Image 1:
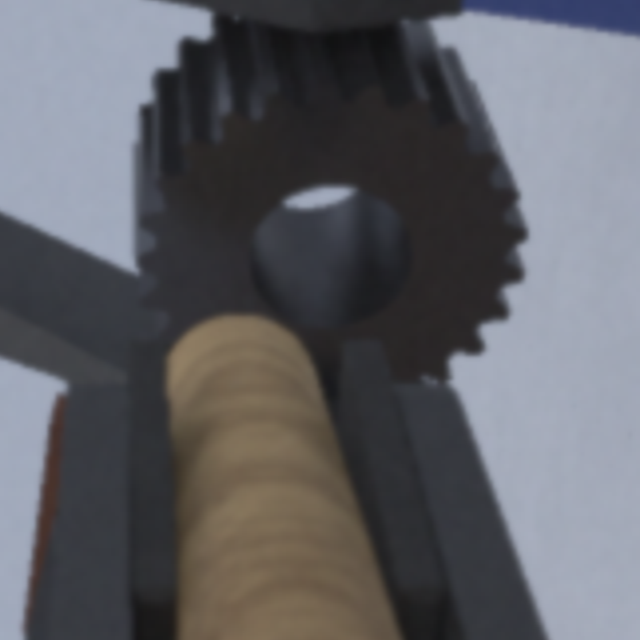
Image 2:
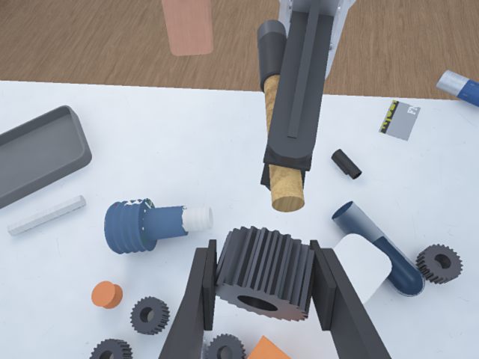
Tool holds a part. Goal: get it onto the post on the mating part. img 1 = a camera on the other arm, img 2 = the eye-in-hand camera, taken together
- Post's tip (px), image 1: (238, 390)
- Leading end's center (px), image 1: (330, 259)
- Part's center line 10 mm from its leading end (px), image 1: (317, 188)
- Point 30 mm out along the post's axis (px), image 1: (213, 258)
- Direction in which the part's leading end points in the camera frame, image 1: [-0.01, 0.41, -0.91]
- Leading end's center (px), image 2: (270, 249)
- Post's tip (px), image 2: (288, 204)
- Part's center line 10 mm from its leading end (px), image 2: (263, 279)
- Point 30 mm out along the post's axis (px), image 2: (298, 303)
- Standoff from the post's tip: 11.9 mm
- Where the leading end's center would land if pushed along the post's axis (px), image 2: (268, 215)
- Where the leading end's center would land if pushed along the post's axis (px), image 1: (353, 311)
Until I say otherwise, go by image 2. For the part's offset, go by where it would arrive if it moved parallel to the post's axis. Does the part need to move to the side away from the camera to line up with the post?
No
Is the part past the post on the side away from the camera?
Yes
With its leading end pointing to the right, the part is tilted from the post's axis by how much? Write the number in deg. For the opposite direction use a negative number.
16
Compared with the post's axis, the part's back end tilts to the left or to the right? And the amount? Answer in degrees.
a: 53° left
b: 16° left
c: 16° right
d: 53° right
b
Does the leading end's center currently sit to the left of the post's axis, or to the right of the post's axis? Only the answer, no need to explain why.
Left
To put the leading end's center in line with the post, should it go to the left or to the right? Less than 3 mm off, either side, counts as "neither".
Right
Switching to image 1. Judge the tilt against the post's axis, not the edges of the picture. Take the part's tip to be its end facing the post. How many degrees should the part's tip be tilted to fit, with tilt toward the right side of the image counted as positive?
5°
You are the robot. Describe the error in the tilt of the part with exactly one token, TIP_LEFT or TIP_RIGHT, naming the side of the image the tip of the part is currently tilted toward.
TIP_LEFT
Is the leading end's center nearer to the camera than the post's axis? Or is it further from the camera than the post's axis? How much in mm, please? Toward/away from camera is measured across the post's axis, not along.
3.0 mm nearer
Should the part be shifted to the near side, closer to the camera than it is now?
No
